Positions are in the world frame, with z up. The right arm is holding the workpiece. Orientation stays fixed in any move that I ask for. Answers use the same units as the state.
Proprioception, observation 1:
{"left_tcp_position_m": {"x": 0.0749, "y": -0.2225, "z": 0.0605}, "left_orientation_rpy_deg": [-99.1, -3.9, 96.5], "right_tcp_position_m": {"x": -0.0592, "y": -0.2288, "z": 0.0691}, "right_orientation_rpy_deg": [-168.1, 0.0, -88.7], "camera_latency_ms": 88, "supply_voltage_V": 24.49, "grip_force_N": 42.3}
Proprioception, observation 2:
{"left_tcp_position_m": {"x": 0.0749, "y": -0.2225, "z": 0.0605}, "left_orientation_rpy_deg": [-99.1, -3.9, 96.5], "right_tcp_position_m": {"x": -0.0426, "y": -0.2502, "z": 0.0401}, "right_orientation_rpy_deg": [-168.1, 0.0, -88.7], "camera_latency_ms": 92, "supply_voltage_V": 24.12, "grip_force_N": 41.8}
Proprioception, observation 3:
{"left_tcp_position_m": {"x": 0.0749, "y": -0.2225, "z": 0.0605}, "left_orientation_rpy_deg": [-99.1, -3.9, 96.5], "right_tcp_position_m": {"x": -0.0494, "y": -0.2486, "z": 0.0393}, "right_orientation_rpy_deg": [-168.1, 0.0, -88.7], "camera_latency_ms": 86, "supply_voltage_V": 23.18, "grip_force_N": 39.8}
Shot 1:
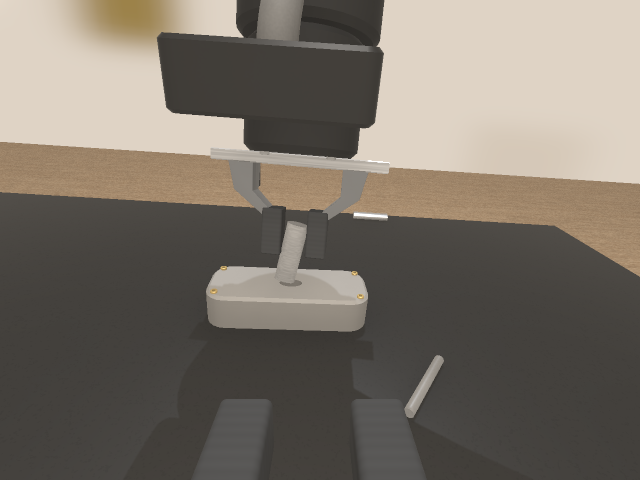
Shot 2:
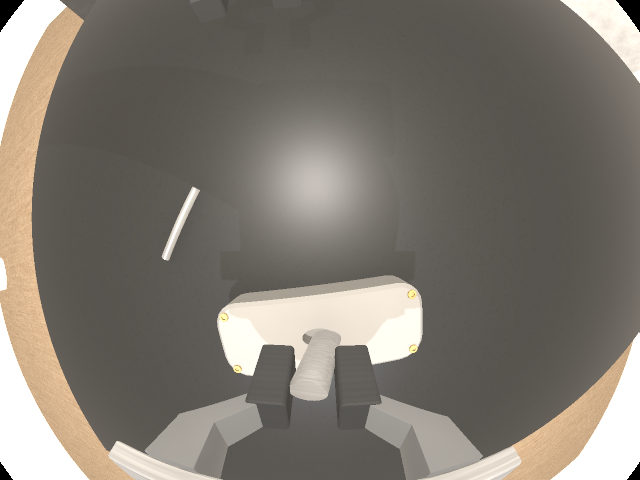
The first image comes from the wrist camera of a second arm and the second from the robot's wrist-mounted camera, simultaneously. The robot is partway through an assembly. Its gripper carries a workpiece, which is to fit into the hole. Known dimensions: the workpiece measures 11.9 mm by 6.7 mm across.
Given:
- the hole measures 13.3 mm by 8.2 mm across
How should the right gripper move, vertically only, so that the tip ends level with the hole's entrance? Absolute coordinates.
{"x": -0.0494, "y": -0.2486, "z": 0.0369}
